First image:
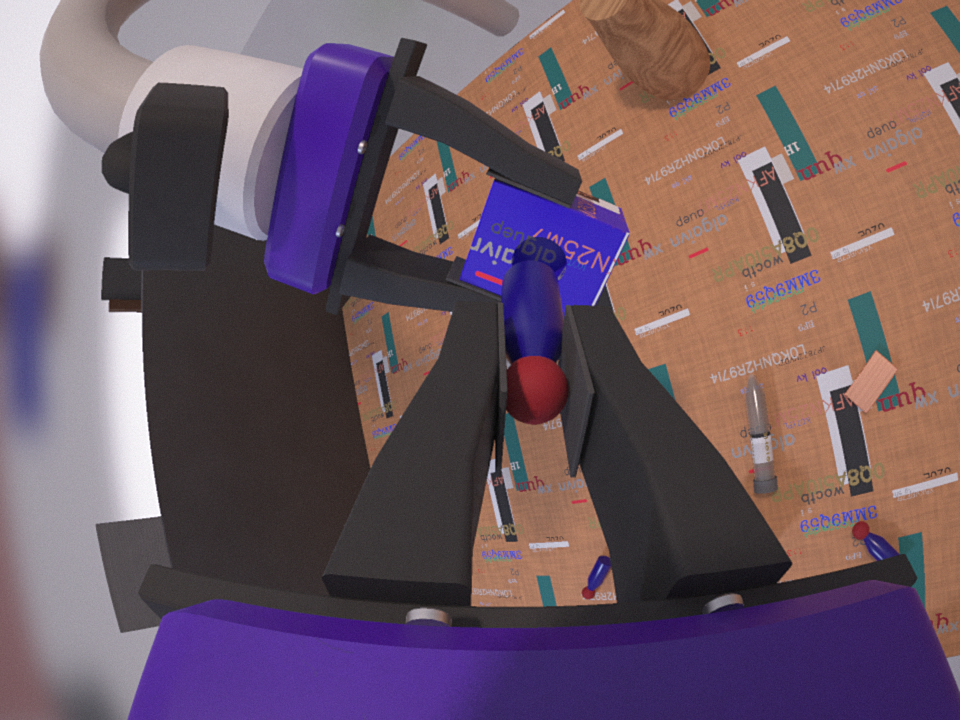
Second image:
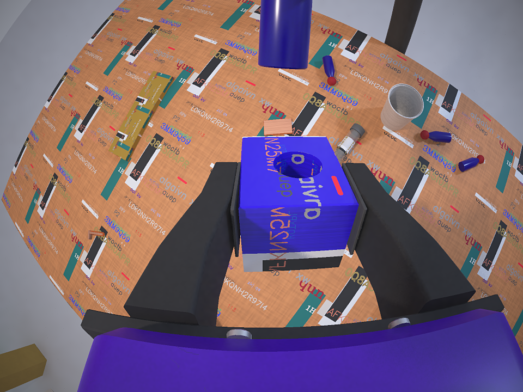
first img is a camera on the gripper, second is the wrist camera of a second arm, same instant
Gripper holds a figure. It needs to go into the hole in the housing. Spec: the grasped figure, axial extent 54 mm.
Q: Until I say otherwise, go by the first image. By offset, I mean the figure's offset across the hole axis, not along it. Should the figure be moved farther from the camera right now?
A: Yes
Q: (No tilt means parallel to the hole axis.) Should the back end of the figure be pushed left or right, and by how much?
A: Left, 7°
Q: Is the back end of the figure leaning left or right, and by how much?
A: Right, 7°
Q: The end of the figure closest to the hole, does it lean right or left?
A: It leans left.
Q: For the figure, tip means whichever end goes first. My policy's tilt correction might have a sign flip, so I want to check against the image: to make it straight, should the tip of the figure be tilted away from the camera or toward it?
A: The tip should be tilted away from the camera.
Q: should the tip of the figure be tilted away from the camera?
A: yes
